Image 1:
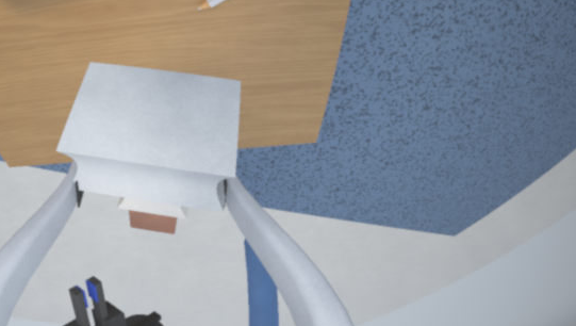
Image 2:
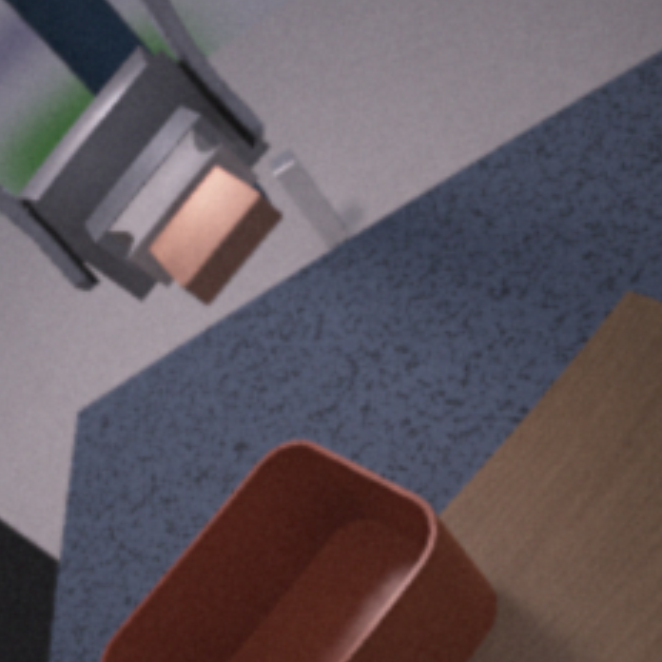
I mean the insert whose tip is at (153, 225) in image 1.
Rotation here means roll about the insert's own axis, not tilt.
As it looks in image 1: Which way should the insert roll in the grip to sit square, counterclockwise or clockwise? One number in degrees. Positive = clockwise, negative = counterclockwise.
-10.0
